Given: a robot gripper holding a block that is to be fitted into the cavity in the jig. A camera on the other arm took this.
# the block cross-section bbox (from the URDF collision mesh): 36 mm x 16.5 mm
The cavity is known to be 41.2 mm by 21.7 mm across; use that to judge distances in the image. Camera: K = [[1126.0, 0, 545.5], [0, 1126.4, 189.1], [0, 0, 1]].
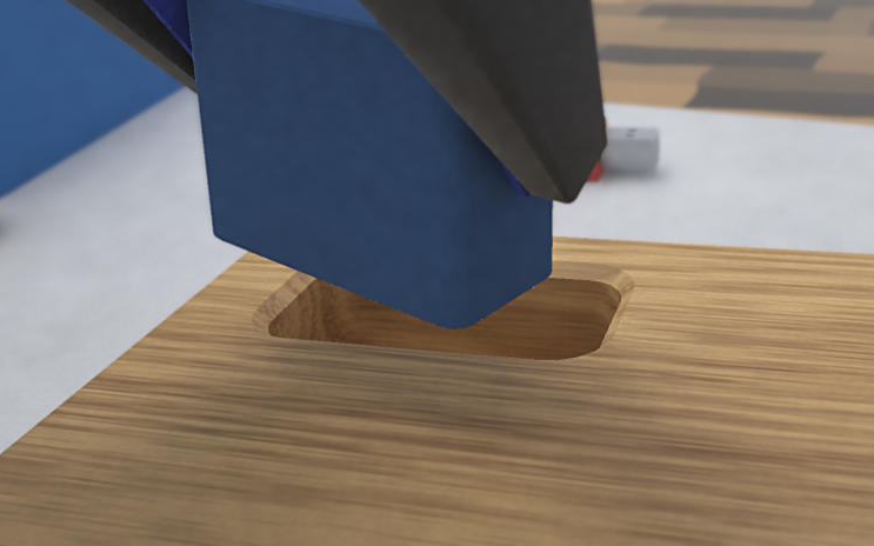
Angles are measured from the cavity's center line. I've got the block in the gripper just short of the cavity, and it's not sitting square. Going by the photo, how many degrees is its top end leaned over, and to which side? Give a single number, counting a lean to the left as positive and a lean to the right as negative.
-4°

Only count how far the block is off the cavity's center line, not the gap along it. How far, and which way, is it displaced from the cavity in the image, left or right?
7 mm left

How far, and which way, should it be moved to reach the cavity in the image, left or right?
7 mm right

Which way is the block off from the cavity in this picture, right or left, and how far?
Left, 7 mm

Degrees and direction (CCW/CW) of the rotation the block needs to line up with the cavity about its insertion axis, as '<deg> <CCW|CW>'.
20 CCW

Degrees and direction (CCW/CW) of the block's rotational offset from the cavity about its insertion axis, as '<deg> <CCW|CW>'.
20 CW

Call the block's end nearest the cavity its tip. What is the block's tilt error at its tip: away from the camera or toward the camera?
The tip is off by 2° away from the camera.

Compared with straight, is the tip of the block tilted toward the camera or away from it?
The tip is tilted 2° away from the camera.

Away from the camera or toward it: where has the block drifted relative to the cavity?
Toward it

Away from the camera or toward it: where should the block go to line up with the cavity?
Away from it

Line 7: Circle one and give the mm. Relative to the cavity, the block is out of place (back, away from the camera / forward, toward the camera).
Forward, toward the camera, 14 mm

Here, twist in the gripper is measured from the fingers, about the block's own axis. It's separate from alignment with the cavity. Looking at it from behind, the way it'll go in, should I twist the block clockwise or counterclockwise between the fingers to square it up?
counterclockwise

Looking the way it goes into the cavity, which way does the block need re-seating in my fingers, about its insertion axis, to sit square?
Counterclockwise
